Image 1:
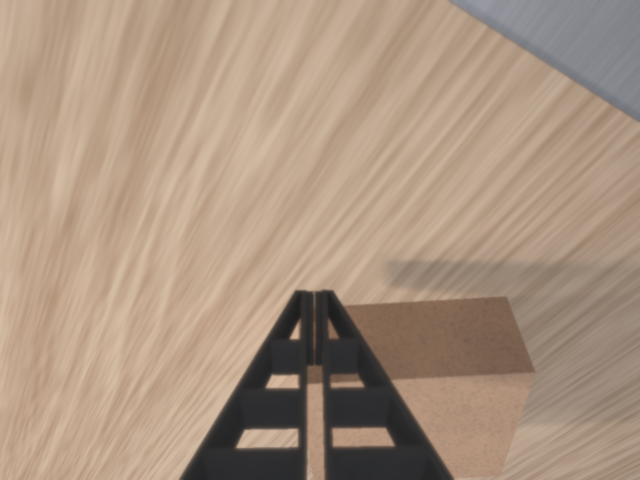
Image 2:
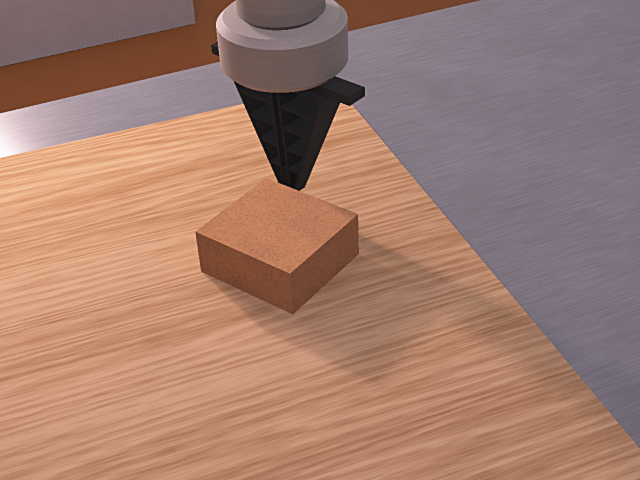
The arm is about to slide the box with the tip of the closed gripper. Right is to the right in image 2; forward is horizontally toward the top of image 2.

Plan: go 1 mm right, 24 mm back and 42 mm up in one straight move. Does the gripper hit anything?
No
